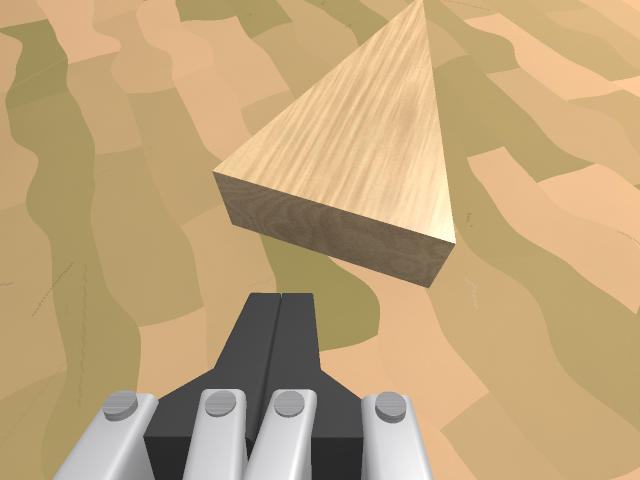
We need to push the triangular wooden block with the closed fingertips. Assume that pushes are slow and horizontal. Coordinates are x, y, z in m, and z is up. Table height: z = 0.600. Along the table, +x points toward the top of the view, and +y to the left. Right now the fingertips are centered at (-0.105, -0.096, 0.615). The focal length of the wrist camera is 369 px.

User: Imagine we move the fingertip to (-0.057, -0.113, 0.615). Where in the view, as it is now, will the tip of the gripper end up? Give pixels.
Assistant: (344, 180)

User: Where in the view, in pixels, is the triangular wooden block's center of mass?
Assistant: (364, 144)

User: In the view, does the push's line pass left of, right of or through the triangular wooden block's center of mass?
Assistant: Through it

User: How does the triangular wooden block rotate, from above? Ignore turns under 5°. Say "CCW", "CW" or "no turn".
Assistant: no turn
